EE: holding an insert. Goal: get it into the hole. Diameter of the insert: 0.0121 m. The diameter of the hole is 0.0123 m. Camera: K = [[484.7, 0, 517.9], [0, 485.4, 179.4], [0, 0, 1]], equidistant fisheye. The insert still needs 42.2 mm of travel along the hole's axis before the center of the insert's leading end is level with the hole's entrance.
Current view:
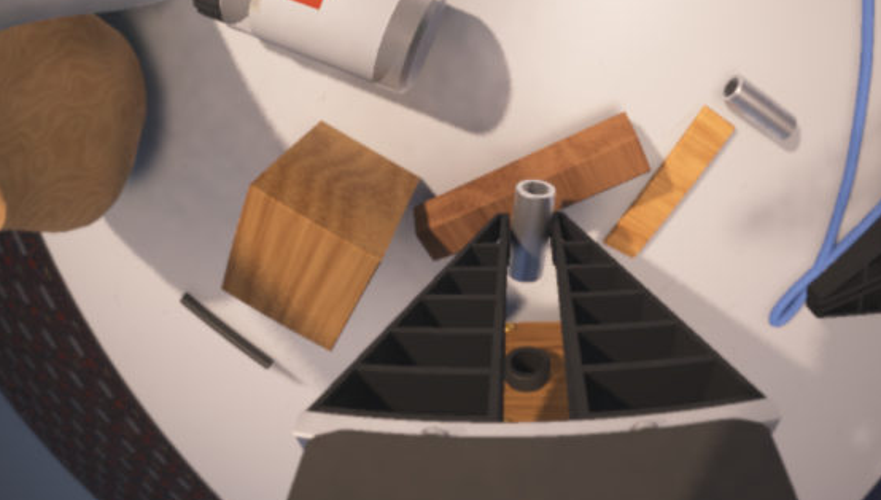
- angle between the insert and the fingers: 90°
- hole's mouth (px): (526, 361)
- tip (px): (524, 271)
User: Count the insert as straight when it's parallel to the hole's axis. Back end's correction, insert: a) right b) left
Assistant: b
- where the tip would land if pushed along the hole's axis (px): (526, 359)
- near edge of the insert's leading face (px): (524, 282)
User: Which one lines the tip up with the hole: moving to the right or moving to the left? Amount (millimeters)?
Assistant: 0 mm
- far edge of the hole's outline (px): (526, 350)
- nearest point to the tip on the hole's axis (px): (524, 273)
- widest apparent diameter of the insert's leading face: 37 px
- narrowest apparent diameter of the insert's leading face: 22 px
